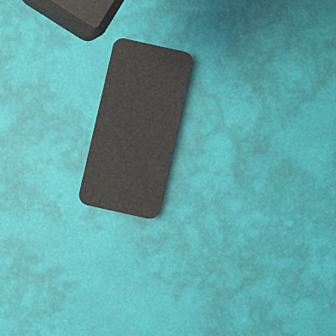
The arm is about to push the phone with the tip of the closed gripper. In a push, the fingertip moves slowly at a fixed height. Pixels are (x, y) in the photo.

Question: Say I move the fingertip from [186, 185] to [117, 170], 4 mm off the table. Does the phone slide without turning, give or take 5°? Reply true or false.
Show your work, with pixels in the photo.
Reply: In the photo, it goes mostly left.
The center of mass is at [136, 128].
The push's line passes below the center of mass.
Pushing left, below the center of mass, turns it clockwise.
Answer: false
